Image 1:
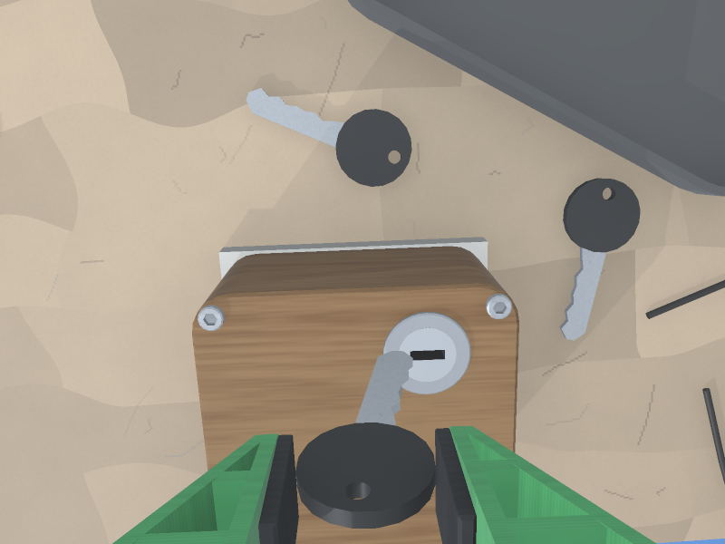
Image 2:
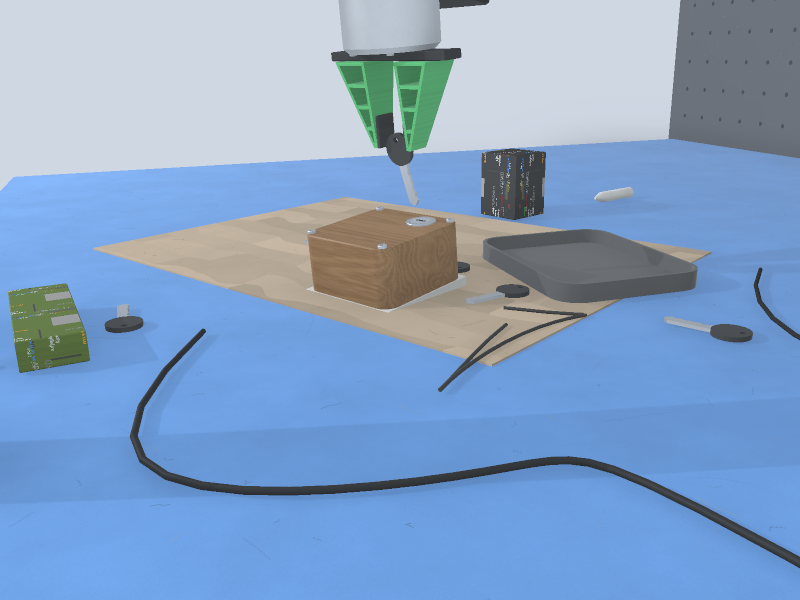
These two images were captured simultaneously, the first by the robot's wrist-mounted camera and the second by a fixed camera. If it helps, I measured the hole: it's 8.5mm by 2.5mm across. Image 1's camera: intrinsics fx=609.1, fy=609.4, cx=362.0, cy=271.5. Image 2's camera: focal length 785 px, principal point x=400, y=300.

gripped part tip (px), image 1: x=398, y=355
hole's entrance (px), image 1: x=427, y=355
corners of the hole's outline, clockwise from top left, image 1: x=409, y=351, x=444, y=349, x=444, y=359, x=410, y=360
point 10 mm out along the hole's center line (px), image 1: x=432, y=372
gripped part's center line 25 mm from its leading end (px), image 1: x=380, y=417
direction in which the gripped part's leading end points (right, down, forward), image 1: [0.19, -0.35, 0.92]
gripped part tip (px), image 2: x=415, y=204
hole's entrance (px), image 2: x=420, y=220
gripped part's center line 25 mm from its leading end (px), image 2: x=405, y=170
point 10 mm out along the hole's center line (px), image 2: x=419, y=206
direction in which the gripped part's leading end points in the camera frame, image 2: [0.28, 0.92, 0.27]
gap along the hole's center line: 9 mm
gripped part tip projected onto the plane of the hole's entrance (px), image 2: x=416, y=217
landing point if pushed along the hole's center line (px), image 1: x=395, y=339
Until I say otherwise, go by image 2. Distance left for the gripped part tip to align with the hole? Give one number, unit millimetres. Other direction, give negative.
-3
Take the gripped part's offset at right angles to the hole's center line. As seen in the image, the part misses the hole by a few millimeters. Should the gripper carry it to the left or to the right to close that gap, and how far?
To the right, 3 mm
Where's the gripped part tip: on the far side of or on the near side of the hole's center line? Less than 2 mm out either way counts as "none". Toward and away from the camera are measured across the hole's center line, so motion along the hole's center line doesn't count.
far side
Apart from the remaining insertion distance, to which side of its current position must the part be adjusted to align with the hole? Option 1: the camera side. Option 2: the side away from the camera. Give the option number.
1
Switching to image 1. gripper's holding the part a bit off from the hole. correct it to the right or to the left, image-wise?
to the right
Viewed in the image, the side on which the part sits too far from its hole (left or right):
Left
